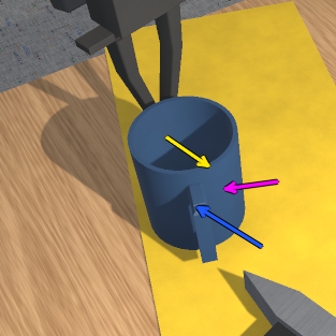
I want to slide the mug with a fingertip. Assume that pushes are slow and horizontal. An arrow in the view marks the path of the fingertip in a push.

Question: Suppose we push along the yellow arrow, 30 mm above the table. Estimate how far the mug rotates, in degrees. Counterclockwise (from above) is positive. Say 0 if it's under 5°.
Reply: -12
